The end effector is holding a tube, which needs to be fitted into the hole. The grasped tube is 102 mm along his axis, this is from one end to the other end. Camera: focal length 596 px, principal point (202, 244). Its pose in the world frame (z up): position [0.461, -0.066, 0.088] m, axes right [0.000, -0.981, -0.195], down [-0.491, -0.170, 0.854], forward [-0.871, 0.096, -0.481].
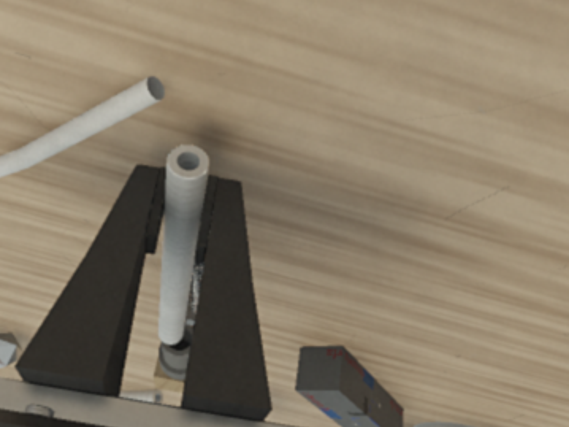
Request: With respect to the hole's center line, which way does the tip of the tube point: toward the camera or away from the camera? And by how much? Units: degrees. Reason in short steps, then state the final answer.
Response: If it were straight, the tube would be seen about 21° from end-on
It's seen about 20° from end-on
Its tail end leans 21 - 20 = 1° toward the camera, so its tip points away from the camera
=> Away, 1°
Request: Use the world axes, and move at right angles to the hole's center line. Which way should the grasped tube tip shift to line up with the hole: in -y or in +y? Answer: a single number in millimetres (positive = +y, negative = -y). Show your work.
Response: Move right ≈ 3.0 mm, along [0.00, -0.95, -0.32]
Move away from the camera ≈ 0.3 mm, along [0.00, 0.32, -0.95]
y: 3.0 × -0.95 + 0.3 × 0.32 = -2.8 mm
=> -2.8
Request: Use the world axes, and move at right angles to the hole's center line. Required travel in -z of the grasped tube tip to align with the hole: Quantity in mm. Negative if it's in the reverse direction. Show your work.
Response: Move right ≈ 3.0 mm, along [0.00, -0.95, -0.32]
Move away from the camera ≈ 0.3 mm, along [0.00, 0.32, -0.95]
z: 3.0 × -0.32 + 0.3 × -0.95 = -1.2 mm
=> +1.2
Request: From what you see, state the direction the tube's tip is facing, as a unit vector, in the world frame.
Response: [-1.00, 0.08, 0.01]
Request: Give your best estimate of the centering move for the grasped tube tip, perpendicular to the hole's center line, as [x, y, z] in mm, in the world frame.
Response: [0.0, -2.8, -1.3]
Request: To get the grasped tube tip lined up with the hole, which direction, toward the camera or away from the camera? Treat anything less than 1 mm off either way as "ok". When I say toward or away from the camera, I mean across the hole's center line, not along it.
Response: ok
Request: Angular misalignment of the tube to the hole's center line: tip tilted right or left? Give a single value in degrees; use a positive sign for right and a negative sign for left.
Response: -5
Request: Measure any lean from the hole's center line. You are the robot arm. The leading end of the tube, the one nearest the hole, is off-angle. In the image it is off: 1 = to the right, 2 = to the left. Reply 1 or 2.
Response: 2
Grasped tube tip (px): (170, 332)
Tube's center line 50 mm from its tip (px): (177, 270)
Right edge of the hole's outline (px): (192, 337)
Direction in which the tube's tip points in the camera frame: [-0.08, 0.48, 0.87]
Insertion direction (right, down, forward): [0.00, 0.49, 0.87]
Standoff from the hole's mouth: 8.5 mm
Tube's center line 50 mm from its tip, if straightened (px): (162, 268)
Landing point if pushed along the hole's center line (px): (171, 340)
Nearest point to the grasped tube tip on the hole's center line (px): (178, 330)
